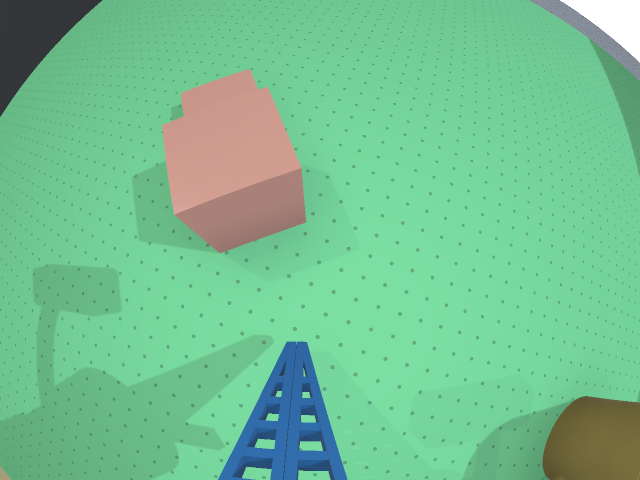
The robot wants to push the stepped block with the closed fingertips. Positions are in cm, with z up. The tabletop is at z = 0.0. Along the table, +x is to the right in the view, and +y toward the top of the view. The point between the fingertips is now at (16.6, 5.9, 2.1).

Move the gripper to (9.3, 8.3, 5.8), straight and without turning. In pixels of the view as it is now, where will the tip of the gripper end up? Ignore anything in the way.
(115, 275)

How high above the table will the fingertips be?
5.8 cm

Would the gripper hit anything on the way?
No

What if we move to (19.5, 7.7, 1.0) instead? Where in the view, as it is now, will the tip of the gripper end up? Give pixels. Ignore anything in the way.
(356, 307)

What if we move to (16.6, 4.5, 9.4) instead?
(276, 424)

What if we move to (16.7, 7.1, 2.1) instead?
(299, 319)

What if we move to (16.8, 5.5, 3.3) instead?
(299, 355)
